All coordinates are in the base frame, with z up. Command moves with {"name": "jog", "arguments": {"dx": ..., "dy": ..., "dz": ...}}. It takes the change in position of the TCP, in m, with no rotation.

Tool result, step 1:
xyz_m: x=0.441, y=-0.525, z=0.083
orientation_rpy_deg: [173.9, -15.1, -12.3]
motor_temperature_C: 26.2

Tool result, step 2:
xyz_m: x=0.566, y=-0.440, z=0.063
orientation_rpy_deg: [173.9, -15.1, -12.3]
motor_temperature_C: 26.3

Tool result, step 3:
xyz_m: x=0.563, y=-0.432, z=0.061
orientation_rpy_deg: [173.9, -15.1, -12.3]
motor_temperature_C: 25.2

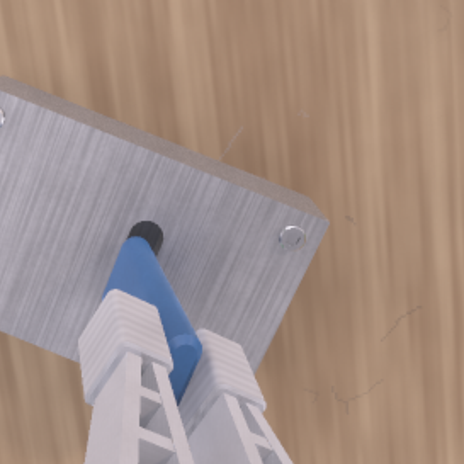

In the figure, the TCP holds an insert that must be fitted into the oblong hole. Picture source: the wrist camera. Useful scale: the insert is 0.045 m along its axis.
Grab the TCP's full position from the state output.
x=0.563, y=-0.432, z=0.061

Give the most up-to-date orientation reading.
[173.9, -15.1, -12.3]

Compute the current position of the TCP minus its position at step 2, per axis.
x=-0.003, y=0.008, z=-0.002
